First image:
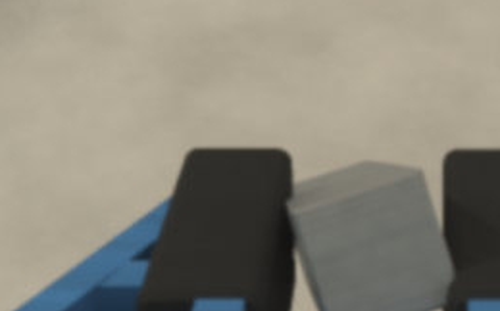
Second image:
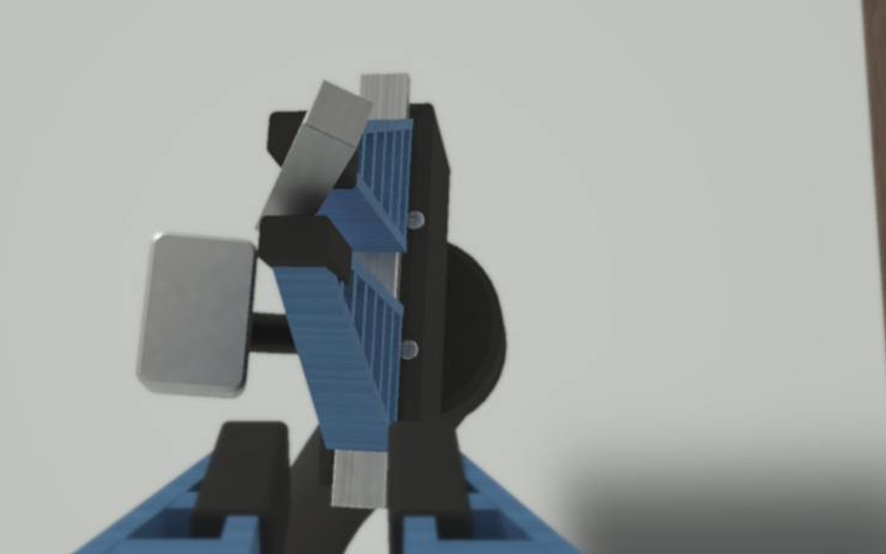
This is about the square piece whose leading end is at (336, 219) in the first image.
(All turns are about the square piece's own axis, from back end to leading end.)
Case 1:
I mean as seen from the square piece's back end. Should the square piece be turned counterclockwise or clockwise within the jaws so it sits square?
Clockwise
